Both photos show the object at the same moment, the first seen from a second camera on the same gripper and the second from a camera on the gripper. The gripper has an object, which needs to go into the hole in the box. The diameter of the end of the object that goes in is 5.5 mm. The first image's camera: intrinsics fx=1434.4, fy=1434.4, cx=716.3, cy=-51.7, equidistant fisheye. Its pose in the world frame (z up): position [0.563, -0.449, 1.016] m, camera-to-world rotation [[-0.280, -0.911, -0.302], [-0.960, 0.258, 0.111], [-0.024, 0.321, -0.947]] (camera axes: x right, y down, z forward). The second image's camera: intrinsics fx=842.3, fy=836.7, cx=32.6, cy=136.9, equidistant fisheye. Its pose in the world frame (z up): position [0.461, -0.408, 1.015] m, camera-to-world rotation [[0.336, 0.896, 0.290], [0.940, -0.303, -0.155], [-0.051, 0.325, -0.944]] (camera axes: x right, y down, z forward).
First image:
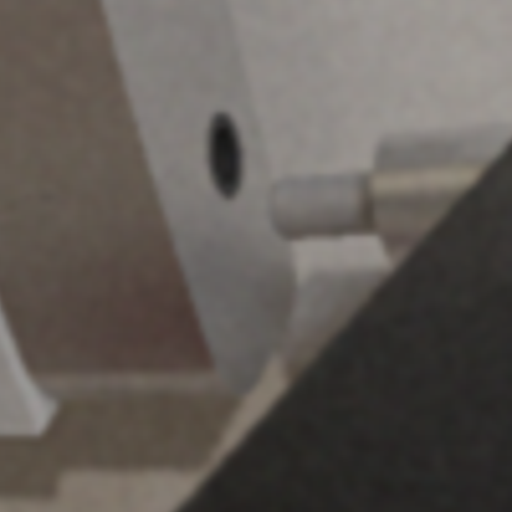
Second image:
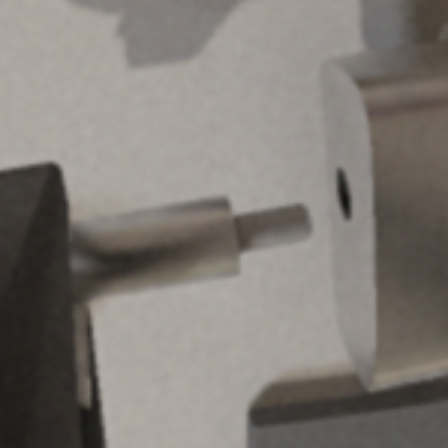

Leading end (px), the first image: [276, 209]
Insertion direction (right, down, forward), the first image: [-0.99, 0.12, 0.06]
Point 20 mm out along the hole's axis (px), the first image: [426, 137]
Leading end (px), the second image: [308, 221]
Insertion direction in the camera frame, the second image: [0.98, -0.16, -0.11]
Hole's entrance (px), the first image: [225, 155]
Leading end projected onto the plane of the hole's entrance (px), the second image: [361, 211]

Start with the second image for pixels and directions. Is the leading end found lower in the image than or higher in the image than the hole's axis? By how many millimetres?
Lower, 2.9 mm

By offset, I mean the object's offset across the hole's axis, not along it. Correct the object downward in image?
No
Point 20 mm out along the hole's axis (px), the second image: [215, 217]

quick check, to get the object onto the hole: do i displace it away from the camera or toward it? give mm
away from the camera, 8.9 mm

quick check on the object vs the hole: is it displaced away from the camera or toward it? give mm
toward the camera, 8.9 mm
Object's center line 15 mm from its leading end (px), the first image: [439, 197]
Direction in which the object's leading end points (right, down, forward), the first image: [-0.99, 0.11, 0.08]
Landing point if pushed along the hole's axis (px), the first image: [196, 215]

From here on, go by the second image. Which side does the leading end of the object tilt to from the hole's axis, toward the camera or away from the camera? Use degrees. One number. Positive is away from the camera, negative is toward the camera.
0.7
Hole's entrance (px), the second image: [343, 194]

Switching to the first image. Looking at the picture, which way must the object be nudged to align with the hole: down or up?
Up

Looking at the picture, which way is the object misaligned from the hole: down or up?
Down

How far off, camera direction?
7.7 mm too close to the camera.

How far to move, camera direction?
7.7 mm away from the camera.
